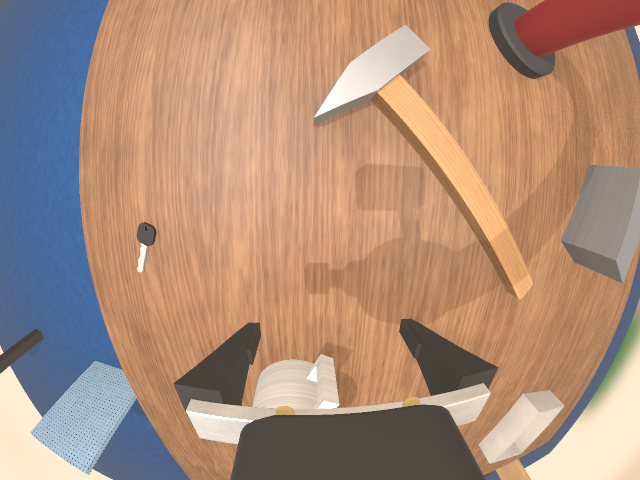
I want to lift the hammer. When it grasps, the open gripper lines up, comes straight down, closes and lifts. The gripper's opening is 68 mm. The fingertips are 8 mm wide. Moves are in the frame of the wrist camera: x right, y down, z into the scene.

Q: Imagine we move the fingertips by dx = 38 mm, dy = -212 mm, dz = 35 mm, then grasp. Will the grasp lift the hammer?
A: No.

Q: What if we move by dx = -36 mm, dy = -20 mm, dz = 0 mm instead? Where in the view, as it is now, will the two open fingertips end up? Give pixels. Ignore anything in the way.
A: (191, 285) and (328, 287)

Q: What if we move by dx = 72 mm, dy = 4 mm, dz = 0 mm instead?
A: (408, 334) and (509, 318)
